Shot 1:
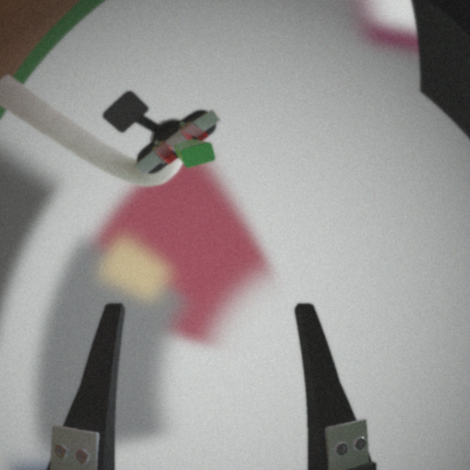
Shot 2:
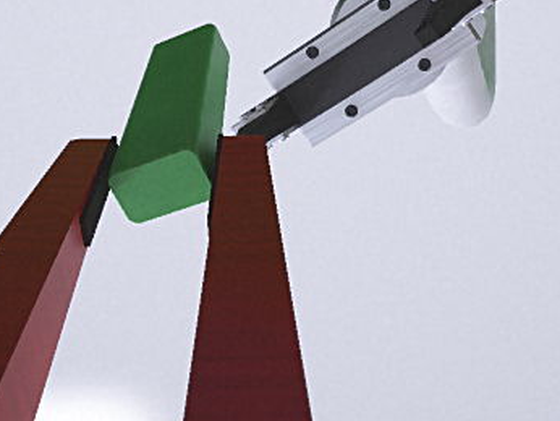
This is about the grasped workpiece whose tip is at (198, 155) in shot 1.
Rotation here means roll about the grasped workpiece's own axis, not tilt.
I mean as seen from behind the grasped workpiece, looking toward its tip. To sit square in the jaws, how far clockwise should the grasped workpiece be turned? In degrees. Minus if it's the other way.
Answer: 20
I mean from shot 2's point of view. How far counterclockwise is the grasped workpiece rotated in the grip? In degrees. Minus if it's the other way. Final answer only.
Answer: 20
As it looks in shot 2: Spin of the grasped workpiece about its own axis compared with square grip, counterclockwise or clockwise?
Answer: Counterclockwise
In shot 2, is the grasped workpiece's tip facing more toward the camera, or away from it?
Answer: Away
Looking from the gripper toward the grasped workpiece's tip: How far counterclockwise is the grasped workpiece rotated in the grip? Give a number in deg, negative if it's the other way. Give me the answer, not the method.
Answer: 20
